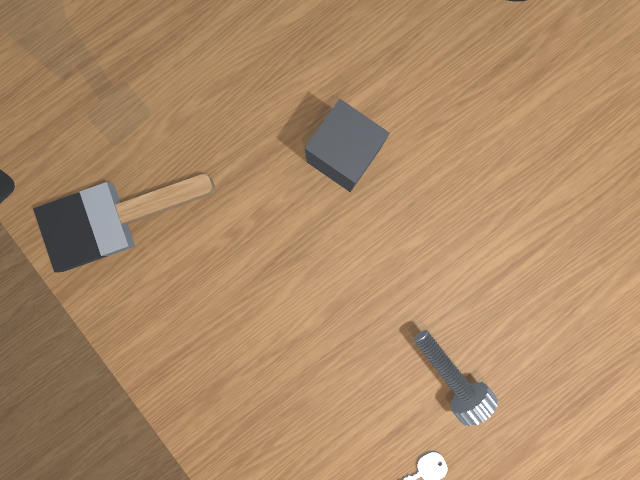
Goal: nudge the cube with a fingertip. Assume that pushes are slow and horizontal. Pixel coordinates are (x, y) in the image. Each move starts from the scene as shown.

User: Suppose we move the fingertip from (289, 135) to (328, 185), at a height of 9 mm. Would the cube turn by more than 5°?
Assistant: Yes.

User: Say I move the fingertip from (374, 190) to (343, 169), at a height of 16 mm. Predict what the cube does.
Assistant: It slides, and turns clockwise by about 20° (seen from above).

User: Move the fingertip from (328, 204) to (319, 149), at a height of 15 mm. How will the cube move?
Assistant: It slides, and turns clockwise by about 25° (seen from above).

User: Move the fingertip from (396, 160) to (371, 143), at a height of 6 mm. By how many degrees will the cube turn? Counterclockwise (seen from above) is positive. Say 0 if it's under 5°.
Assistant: 18

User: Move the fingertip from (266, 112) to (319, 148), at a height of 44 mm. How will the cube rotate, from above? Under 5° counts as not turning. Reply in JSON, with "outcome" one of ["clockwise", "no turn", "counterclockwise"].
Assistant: {"outcome": "counterclockwise"}

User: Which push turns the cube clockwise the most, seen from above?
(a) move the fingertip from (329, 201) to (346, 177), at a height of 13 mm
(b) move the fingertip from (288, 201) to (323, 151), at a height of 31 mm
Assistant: (b)
